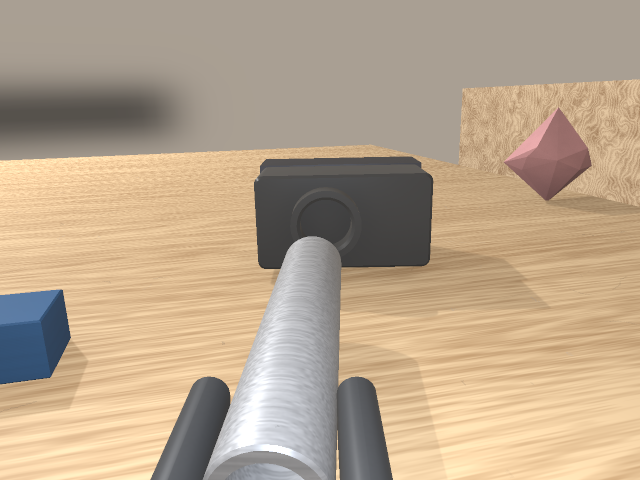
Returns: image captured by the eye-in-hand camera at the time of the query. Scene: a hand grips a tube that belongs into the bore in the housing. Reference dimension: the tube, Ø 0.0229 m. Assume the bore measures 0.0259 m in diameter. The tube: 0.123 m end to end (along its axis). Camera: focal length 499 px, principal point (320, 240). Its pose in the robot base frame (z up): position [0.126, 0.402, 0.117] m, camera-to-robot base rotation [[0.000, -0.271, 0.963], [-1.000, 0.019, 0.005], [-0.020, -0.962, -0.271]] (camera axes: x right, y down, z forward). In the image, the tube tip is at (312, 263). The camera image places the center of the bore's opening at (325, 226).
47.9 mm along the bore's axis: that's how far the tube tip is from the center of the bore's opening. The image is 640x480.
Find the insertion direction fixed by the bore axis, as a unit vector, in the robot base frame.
[1.00, 0.00, 0.00]
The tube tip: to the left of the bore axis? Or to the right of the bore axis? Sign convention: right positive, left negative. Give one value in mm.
-5.8
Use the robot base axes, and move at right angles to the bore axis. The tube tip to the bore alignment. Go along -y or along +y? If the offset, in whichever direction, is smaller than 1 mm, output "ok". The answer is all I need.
-y
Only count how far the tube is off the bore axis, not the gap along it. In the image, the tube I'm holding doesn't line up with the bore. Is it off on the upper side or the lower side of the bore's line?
lower
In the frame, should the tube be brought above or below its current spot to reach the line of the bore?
Above
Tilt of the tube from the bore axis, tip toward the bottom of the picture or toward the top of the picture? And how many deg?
1° up
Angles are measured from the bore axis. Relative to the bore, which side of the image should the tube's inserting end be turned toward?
Left
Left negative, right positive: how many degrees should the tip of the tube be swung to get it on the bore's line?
-3°
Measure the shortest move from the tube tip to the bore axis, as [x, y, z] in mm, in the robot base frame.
[0.0, -5.8, 3.4]
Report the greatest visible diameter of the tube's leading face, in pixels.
57
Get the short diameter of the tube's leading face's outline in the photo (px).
53
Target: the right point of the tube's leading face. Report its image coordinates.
(341, 264)
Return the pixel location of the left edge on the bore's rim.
(299, 226)
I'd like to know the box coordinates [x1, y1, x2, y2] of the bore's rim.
[299, 200, 351, 251]
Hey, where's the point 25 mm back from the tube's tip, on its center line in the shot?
(308, 286)
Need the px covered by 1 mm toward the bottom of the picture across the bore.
2.0
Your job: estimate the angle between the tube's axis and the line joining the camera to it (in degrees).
19
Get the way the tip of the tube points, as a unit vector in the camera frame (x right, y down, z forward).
[0.05, -0.28, 0.96]
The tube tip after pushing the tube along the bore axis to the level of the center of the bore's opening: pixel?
(314, 233)
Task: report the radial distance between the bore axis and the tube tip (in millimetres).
6.7
